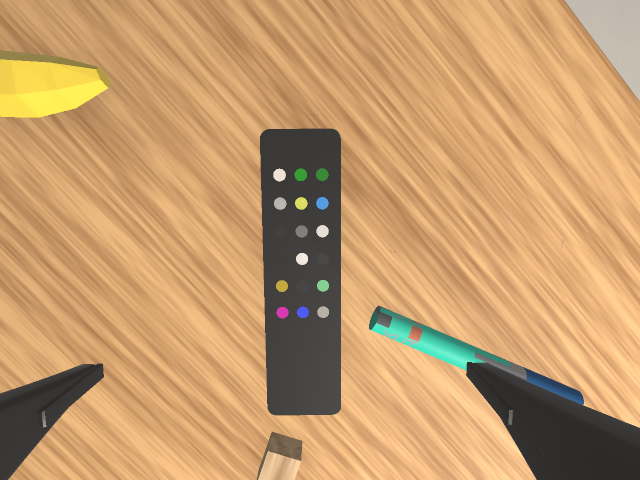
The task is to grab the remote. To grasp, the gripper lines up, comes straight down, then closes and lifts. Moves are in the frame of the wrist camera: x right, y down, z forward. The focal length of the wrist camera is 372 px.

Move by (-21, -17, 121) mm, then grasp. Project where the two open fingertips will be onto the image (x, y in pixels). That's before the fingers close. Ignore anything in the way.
(183, 274) and (355, 273)

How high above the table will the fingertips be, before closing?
4 mm

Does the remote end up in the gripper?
Yes.
